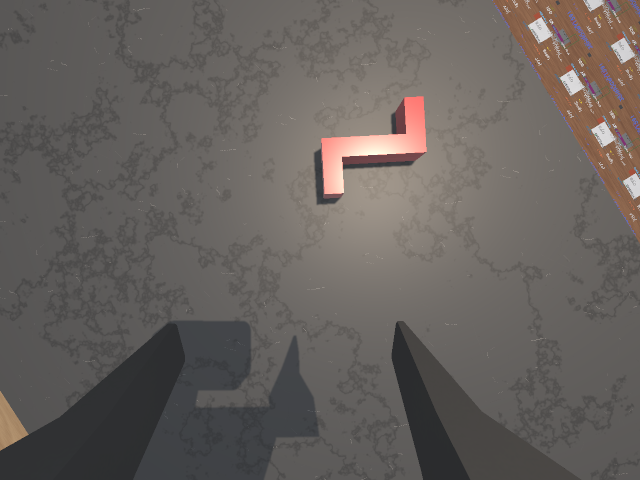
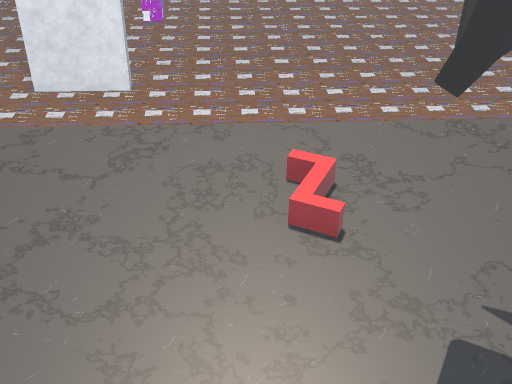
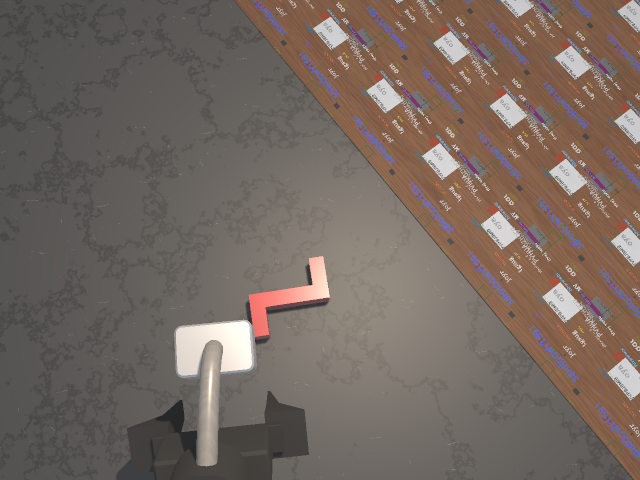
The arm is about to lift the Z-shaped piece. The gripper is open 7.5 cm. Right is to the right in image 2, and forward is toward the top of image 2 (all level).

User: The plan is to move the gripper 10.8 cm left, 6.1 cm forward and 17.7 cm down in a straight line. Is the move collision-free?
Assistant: No
